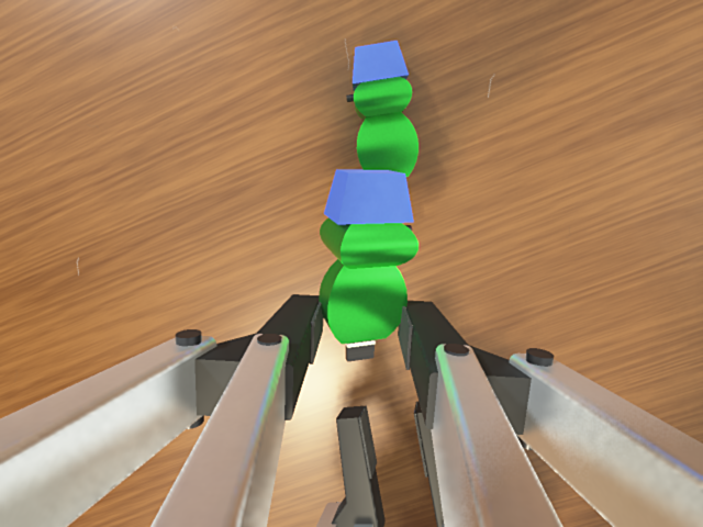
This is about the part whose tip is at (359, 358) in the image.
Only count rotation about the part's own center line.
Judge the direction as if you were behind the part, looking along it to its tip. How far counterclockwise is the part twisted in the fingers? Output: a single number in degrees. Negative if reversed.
20
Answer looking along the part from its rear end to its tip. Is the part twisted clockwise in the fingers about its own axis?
No
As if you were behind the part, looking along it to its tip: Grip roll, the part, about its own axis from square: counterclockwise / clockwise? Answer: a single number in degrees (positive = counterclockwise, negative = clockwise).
20
